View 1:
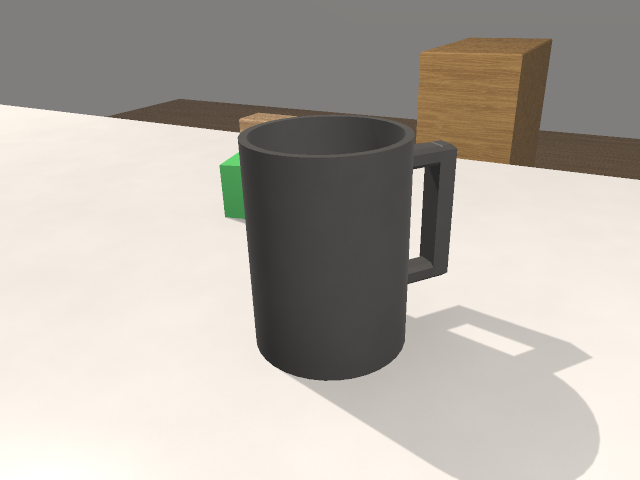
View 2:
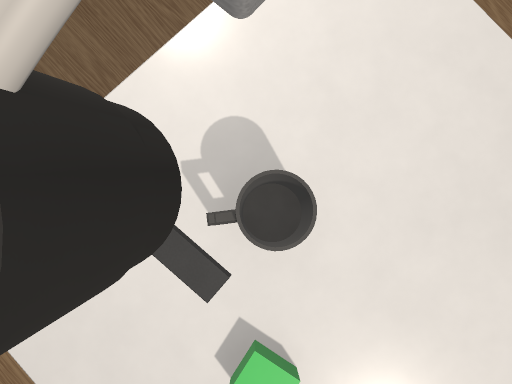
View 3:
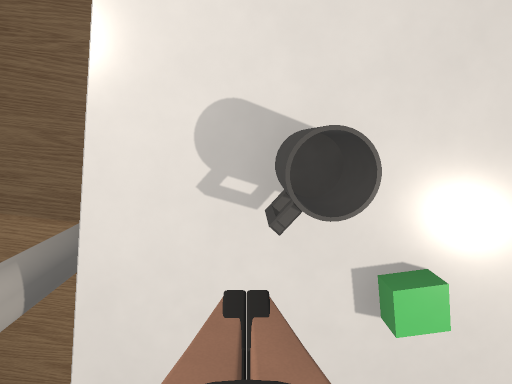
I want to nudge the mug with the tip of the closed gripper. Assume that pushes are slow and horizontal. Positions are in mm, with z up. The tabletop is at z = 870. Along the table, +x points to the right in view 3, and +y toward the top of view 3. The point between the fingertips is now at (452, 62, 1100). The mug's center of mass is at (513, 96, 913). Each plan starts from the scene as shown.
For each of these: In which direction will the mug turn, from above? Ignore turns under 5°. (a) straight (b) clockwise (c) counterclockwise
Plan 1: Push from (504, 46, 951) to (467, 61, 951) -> b
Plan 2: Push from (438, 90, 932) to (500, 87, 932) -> c
